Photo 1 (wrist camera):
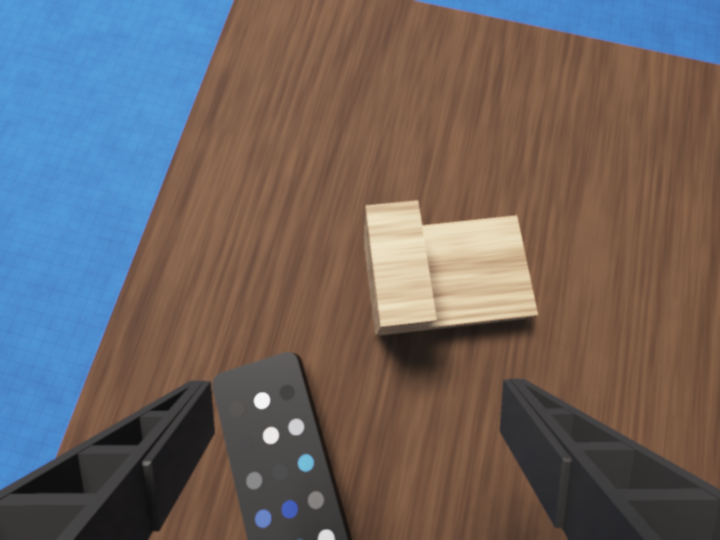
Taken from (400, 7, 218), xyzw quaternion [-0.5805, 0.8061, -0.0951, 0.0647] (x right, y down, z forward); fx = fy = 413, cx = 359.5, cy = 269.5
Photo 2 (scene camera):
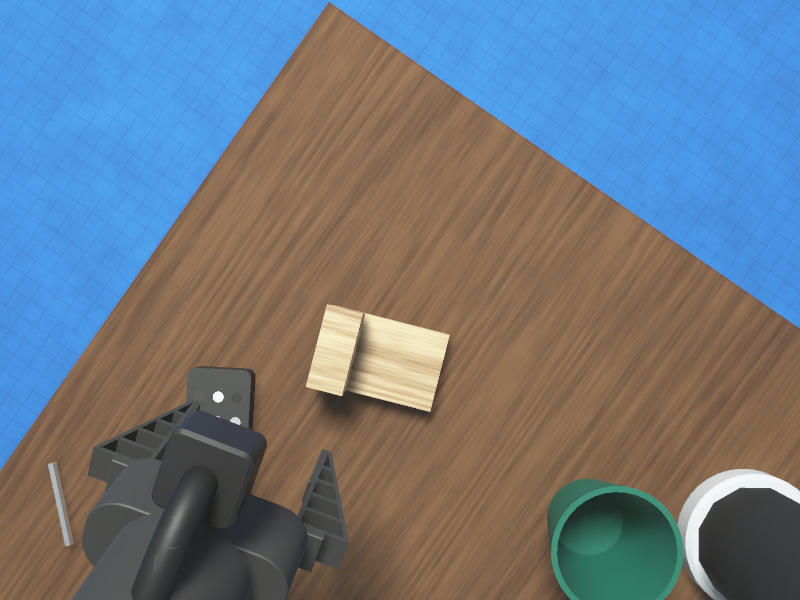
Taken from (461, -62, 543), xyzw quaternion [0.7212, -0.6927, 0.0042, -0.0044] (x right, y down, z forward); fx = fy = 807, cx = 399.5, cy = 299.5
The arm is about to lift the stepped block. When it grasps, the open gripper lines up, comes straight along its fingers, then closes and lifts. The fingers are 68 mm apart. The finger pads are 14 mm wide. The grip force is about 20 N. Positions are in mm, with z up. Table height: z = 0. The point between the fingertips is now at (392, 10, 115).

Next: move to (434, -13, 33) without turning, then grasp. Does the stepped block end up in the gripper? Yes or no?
Yes

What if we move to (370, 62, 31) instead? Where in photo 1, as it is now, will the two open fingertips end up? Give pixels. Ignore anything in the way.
(171, 481) and (335, 480)

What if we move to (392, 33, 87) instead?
(170, 423) and (397, 422)
